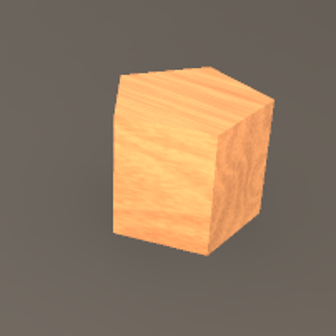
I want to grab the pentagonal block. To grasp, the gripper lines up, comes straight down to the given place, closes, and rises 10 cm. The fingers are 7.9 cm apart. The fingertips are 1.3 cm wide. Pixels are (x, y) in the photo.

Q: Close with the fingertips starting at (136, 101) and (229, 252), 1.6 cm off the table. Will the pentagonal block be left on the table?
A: No
